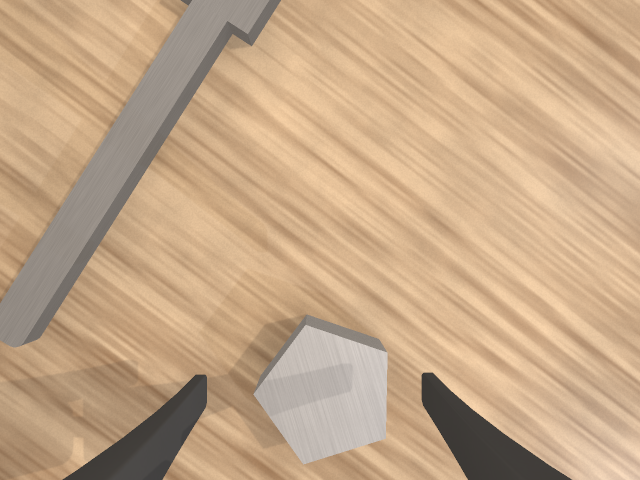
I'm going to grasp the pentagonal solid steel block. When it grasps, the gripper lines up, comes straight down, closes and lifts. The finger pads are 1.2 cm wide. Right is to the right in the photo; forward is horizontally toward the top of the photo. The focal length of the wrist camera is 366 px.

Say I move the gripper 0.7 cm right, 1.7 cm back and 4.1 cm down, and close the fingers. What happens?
It's held firmly, and lifts cleanly.

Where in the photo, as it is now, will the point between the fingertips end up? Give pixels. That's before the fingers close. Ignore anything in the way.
(329, 388)

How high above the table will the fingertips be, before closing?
0.7 cm

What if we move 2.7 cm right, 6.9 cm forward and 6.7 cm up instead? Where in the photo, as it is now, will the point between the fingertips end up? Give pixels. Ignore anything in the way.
(464, 161)

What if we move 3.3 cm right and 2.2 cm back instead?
(404, 446)
